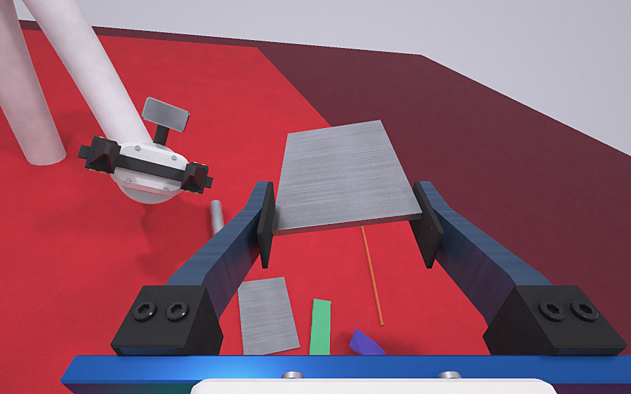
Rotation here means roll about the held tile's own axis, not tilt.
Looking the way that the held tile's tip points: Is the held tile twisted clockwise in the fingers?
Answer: No
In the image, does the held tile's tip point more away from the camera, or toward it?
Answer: Away
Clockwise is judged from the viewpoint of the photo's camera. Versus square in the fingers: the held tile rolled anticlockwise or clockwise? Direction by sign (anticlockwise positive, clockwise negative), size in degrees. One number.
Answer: 9.1
